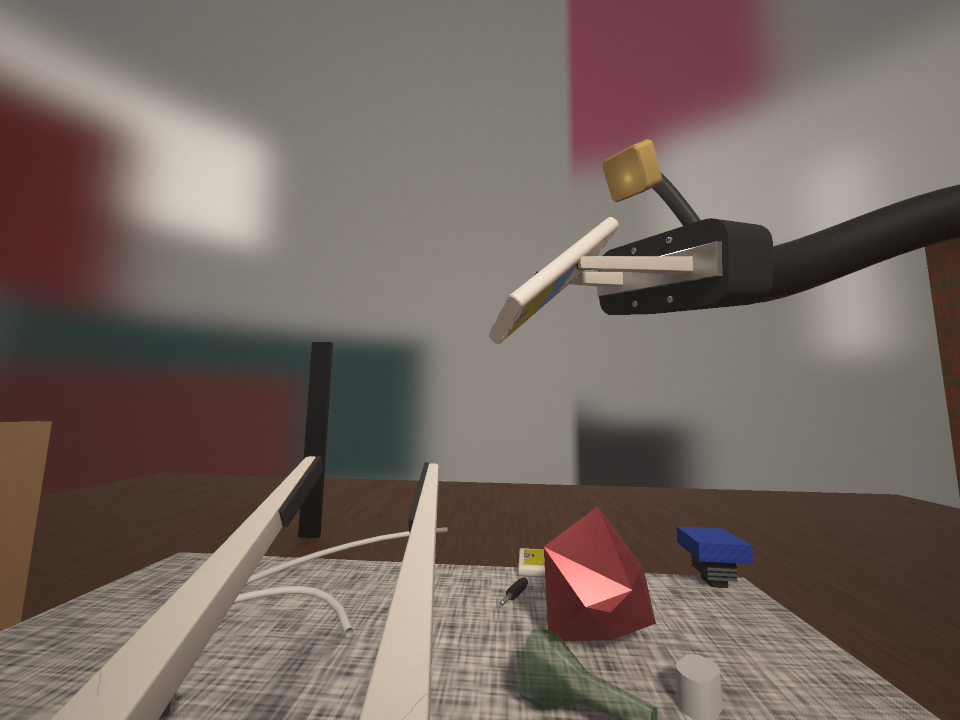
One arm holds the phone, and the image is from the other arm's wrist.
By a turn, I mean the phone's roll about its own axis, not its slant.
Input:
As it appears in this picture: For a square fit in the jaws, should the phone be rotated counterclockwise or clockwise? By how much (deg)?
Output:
Clockwise, 27°
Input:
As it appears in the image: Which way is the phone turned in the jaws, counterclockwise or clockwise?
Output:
Counterclockwise
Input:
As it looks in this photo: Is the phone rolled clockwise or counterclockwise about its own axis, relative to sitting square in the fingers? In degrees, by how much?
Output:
Counterclockwise, 27°
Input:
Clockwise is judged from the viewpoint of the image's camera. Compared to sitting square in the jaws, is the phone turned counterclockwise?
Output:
Yes
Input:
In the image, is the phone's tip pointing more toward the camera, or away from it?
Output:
Toward
